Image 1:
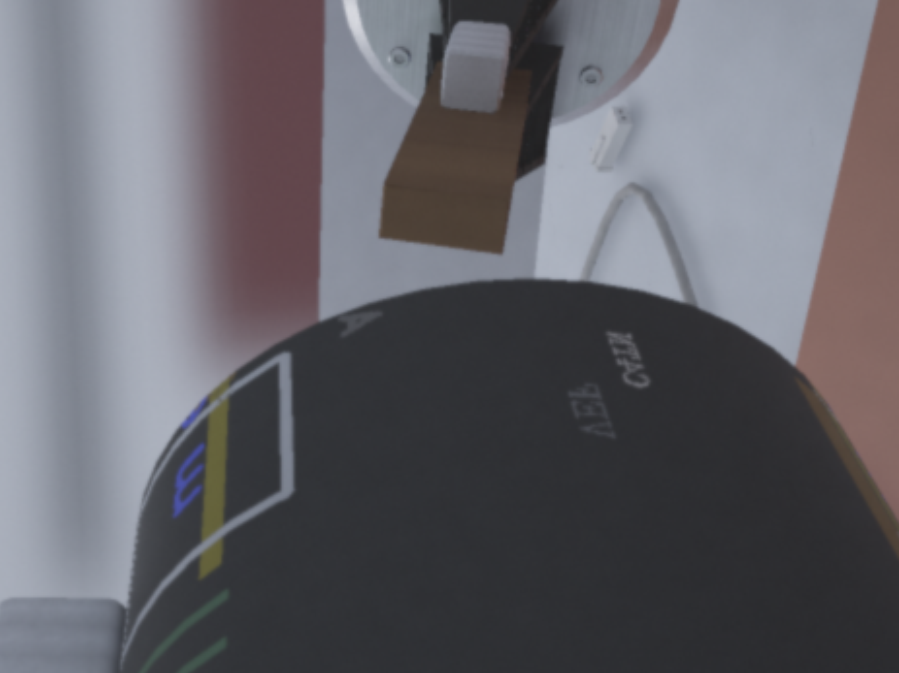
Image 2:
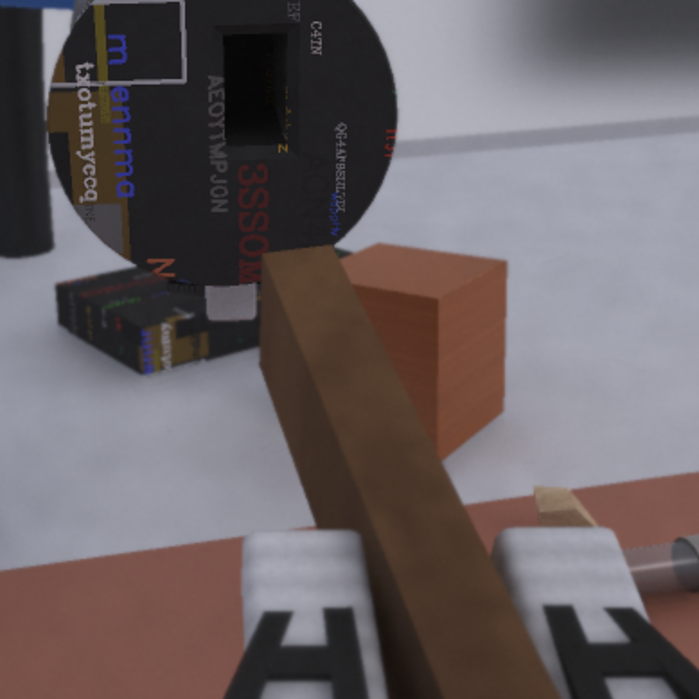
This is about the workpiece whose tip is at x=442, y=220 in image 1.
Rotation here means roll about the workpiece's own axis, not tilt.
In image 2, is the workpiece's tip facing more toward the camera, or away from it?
Away
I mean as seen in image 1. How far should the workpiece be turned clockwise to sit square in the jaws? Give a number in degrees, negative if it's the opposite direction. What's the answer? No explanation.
0
